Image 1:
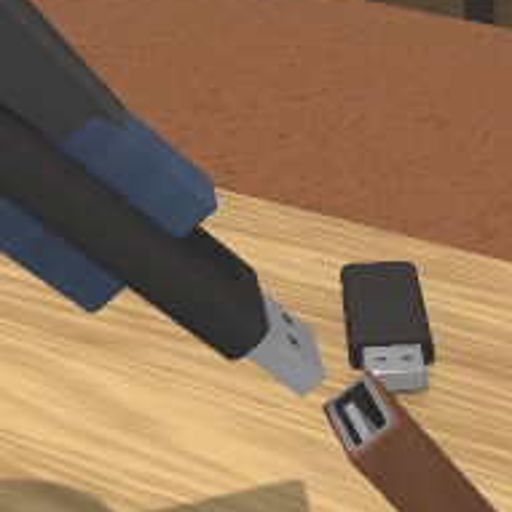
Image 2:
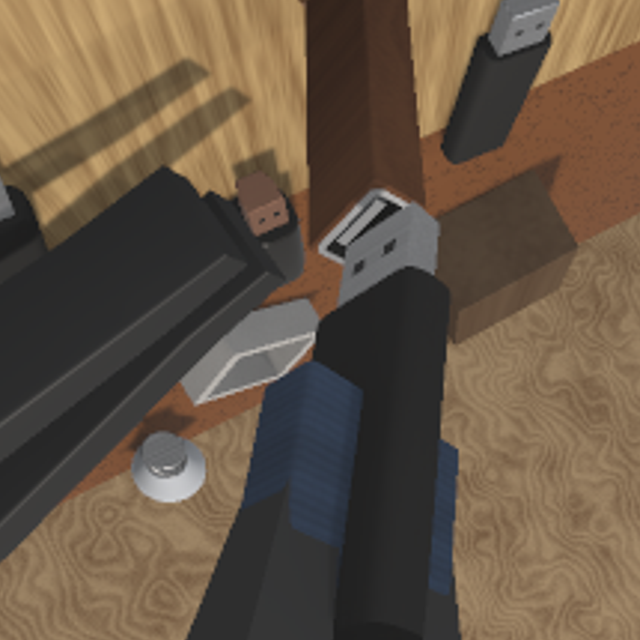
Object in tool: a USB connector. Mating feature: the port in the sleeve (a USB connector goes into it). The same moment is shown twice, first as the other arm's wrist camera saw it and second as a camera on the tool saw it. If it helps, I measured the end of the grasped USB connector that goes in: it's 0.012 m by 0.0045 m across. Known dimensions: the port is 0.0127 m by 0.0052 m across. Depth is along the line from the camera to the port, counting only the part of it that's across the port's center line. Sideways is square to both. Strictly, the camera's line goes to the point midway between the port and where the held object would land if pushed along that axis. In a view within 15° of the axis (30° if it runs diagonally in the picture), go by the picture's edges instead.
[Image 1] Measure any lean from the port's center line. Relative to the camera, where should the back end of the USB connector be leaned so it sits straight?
Away from the camera
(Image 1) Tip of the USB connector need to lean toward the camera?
Yes
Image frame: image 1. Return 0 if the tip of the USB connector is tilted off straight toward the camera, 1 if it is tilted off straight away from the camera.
1
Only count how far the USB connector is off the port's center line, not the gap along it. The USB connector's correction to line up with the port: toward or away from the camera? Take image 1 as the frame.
Toward
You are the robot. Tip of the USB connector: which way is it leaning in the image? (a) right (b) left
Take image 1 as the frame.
a
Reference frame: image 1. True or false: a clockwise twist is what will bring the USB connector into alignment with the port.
False
